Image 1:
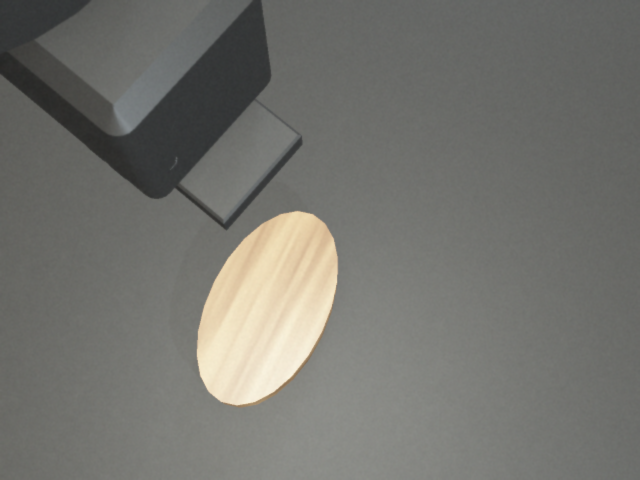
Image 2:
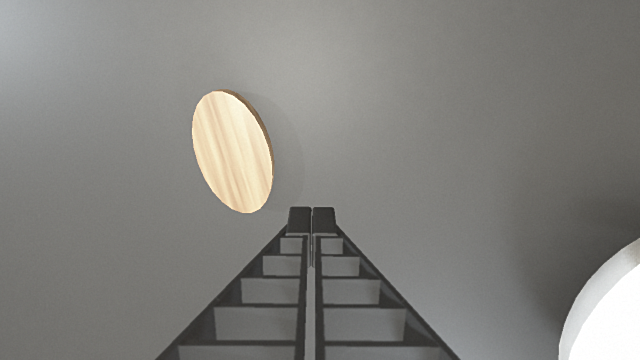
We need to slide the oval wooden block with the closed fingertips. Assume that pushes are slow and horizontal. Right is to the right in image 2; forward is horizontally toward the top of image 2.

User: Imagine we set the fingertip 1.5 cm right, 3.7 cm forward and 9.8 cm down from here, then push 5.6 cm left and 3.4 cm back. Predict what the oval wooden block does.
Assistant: It slides along with almost no turn.
